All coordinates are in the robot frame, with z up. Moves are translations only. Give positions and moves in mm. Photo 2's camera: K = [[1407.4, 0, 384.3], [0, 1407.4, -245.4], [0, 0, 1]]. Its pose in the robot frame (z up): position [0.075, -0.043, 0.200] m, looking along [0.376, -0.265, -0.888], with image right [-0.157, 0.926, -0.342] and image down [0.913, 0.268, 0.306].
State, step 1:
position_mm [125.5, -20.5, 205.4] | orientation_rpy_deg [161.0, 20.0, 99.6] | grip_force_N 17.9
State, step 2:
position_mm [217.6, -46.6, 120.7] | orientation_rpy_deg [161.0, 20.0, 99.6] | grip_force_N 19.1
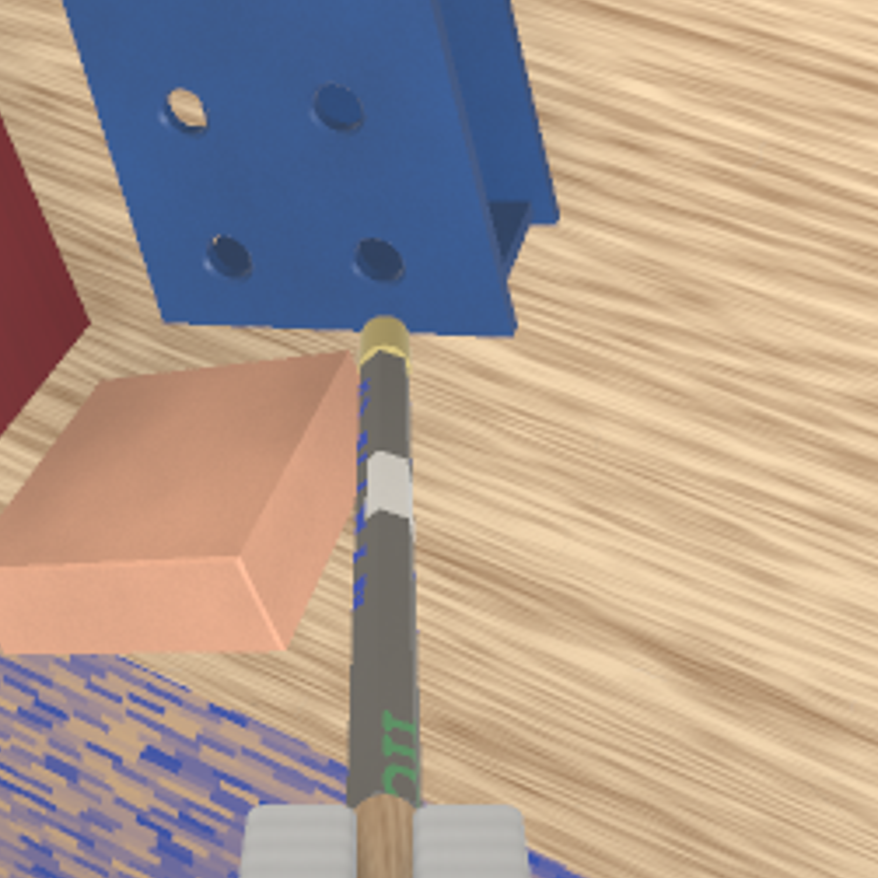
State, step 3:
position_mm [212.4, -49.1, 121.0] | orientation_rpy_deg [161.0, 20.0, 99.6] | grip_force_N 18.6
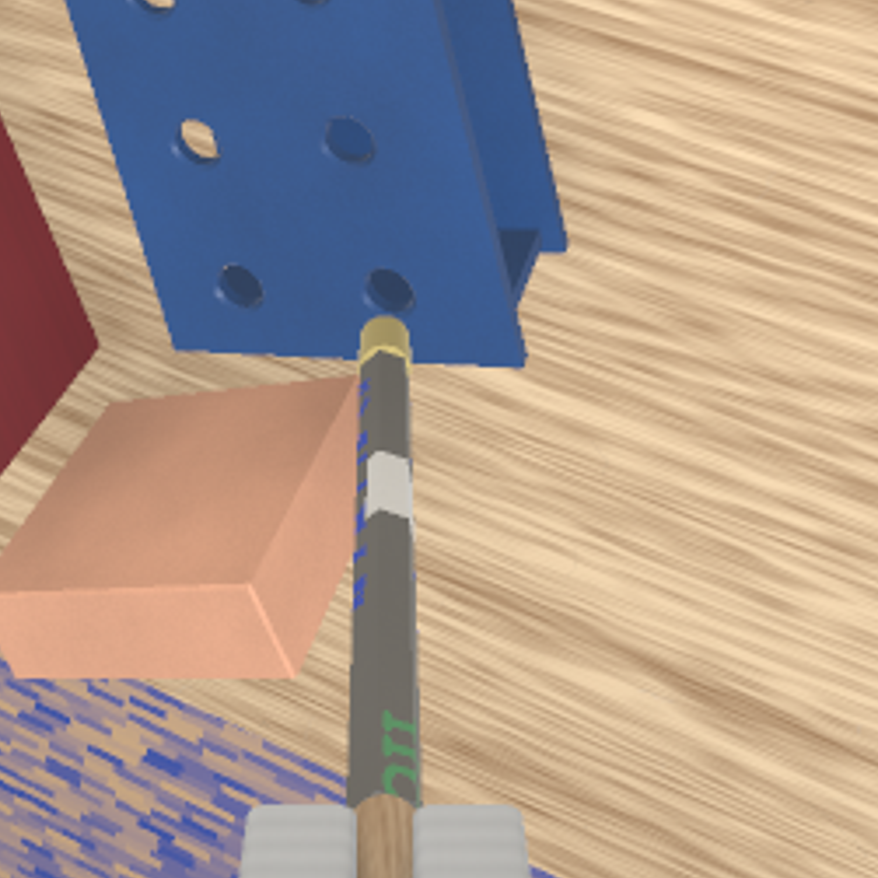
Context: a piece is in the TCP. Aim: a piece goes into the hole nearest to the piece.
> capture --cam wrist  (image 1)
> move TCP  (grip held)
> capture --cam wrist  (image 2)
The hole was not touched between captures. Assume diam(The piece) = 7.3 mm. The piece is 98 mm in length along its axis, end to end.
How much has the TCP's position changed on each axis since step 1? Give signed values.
[86.9, -28.6, -84.4]
